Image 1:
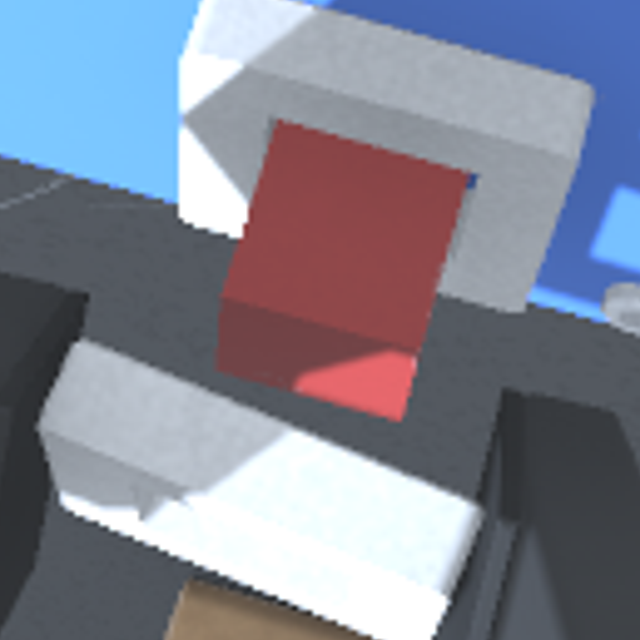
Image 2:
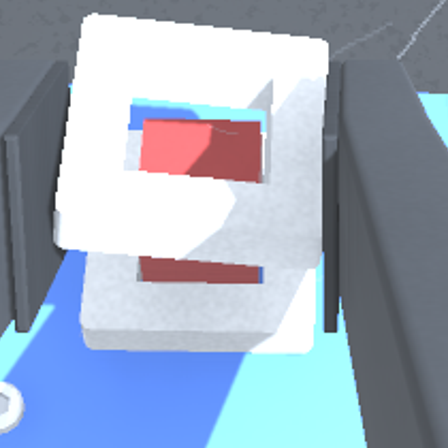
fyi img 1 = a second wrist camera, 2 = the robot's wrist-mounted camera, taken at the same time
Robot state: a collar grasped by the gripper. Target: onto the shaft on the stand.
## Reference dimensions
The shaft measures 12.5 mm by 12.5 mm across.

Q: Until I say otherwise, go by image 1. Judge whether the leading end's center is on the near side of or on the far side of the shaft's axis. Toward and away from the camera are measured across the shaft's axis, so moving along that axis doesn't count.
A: near side
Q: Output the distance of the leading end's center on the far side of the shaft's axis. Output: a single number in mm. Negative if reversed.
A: -3.4
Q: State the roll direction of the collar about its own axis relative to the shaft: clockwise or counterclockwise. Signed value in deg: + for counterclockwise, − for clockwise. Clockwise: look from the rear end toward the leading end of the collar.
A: 0
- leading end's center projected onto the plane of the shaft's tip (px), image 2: (198, 198)
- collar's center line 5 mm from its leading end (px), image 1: (246, 540)
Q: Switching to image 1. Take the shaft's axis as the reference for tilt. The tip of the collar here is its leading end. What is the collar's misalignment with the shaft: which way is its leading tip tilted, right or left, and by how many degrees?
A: Right, 7 degrees
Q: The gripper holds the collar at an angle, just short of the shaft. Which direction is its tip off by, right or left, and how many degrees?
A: Right, 7 degrees
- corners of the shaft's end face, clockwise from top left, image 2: (143, 117), (261, 120), (257, 224), (134, 222)
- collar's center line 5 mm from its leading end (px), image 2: (200, 124)
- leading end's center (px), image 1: (279, 465)
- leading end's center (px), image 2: (195, 156)
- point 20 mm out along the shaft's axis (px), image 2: (192, 61)
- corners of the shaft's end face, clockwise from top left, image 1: (220, 296), (420, 351), (400, 422), (215, 371)
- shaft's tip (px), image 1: (314, 361)
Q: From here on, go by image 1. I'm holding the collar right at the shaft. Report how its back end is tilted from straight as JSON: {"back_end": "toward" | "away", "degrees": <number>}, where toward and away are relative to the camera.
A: {"back_end": "away", "degrees": 8}
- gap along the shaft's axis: 8.4 mm
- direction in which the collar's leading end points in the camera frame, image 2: [-0.18, 0.68, 0.71]
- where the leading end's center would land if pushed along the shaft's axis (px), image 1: (316, 341)
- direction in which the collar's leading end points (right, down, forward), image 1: [0.37, -0.88, 0.30]
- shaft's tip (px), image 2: (199, 170)
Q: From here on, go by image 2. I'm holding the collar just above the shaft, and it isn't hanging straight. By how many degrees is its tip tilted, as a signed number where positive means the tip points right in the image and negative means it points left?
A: -8°
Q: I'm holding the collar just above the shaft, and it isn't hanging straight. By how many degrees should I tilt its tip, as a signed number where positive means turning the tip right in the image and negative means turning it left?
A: 8°
